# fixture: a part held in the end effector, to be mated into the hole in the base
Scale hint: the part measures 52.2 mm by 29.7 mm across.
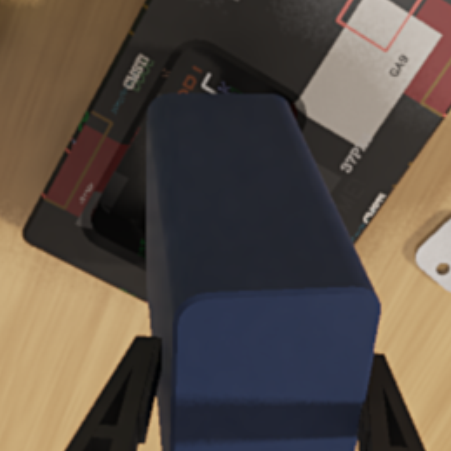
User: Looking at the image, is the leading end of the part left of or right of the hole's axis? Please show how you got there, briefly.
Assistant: Leading end at [214, 203], hole at [191, 171]
Gap along the axis ≈ 14.6 mm
Pushed straight in, it lands at [216, 179]
Its miss has a component of 25.7 px right
Scale that way ≈ 4.28 px/mm
Offset = 25.7 / 4.28 = 6.0 mm
=> right
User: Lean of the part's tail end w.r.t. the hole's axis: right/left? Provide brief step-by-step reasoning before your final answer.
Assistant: Leading end at [214, 203]
50 mm back along its center line: [249, 351]
If it were straight, that would be at [207, 318]
The difference has a component of 46.2 px right
At about 5.95 px/mm, that's 46.2 / 5.95 = 7.8 mm
Its tail end leans asin(7.8 / 50) = 9° that way, so its leading end points left
=> right
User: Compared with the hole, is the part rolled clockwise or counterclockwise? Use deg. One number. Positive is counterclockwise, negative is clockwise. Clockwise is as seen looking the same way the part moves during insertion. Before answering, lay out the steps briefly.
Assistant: Across its leading end, its midline runs from [149, 204] to [278, 202]
Matched to the hole, that would run from [157, 177] to [268, 227]
So it's rolled about 28° counterclockwise
=> 28
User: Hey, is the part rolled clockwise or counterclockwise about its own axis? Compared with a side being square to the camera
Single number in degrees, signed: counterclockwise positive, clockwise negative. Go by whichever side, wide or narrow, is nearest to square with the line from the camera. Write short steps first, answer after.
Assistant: Across its leading end, its midline runs from [149, 204] to [278, 202]
Square to the camera, that would run from [151, 218] to [277, 188]
So it's rolled about 14° clockwise
=> -14
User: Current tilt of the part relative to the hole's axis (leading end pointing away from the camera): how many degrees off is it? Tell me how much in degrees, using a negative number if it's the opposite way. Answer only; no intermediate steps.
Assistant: -7
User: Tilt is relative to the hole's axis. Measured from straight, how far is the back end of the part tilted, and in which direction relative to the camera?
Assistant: 7°, away from the camera
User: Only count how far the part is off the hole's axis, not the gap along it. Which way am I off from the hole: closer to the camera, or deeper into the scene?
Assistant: Deeper into the scene.
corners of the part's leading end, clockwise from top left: [149, 94], [288, 95], [269, 294], [149, 299]
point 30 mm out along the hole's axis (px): [183, 222]
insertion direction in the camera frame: [-0.04, -0.42, 0.91]
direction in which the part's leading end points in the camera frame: [-0.17, -0.54, 0.83]
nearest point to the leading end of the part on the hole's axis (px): [187, 194]
